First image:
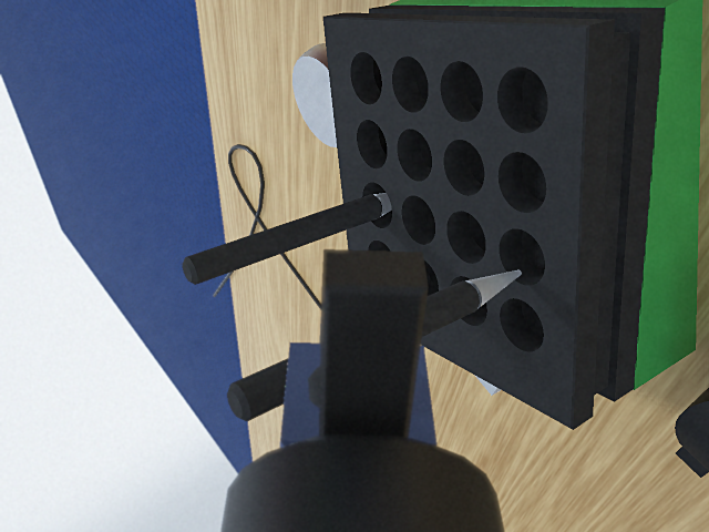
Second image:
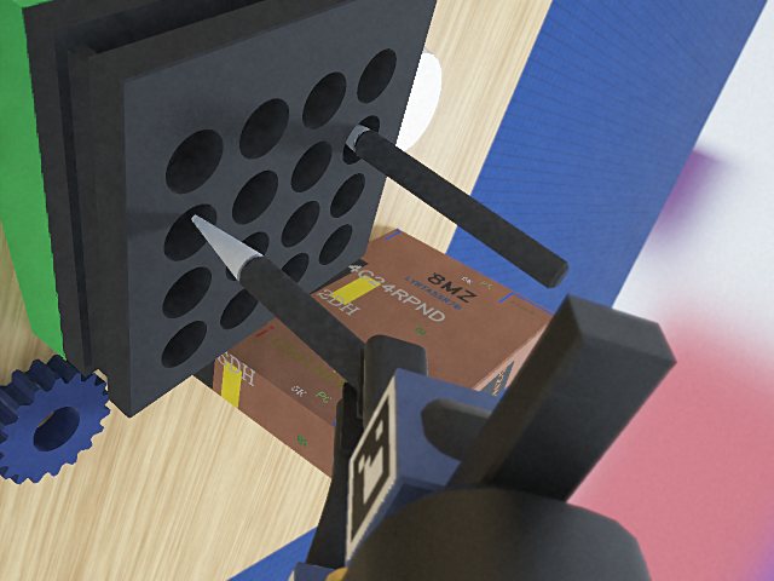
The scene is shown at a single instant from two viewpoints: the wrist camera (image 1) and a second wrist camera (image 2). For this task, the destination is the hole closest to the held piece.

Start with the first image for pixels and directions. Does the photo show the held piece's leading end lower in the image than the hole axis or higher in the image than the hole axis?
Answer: Lower
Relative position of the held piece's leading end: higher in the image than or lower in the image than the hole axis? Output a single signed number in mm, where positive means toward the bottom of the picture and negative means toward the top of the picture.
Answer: 2.9
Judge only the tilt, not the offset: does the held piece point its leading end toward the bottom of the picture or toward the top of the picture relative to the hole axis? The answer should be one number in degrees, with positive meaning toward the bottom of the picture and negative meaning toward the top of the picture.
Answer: 0
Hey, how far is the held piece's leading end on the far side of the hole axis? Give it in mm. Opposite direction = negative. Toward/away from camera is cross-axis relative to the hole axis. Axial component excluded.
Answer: 2.5
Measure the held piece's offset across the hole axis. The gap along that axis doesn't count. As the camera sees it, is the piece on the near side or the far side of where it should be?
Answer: the far side
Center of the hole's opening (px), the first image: (521, 257)
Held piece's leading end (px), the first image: (519, 272)
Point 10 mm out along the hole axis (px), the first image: (489, 272)
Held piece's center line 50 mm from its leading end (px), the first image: (340, 355)
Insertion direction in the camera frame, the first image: [0.80, -0.32, 0.51]
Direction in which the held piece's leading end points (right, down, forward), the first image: [0.78, -0.30, 0.55]
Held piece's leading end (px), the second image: (194, 217)
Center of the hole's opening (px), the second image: (191, 232)
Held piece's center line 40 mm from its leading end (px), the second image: (345, 353)
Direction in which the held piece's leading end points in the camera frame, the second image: [-0.73, -0.61, 0.31]
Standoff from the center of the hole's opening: 0.2 mm
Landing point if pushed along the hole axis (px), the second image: (193, 217)
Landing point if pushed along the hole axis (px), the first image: (519, 272)
